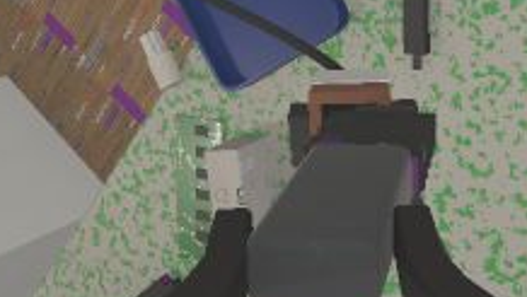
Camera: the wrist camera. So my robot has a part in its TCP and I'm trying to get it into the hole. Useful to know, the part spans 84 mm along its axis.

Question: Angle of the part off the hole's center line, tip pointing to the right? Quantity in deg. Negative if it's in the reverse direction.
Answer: 9
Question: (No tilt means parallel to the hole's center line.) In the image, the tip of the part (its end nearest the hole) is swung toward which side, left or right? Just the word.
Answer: right
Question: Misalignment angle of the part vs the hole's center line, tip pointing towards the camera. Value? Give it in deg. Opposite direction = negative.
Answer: -1
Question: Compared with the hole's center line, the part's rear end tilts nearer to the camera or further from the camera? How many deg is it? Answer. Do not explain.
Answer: nearer, 1 degree
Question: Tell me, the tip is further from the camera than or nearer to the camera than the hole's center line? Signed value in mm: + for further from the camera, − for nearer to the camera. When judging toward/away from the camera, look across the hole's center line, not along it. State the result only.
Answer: -1.0
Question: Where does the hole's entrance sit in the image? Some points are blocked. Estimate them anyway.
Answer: (350, 120)
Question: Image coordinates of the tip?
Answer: (386, 120)
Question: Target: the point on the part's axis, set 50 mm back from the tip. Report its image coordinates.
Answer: (350, 194)
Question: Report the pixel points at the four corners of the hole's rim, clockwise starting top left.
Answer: (320, 104), (378, 102), (380, 137), (322, 138)
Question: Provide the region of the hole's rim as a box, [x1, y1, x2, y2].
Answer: [320, 102, 380, 138]
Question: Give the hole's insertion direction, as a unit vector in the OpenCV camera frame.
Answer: [0.07, -0.24, 0.97]
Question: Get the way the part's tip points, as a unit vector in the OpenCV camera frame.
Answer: [0.24, -0.22, 0.95]
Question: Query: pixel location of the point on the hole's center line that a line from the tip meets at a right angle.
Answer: (350, 122)
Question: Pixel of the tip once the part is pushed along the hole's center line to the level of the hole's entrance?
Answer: (386, 118)
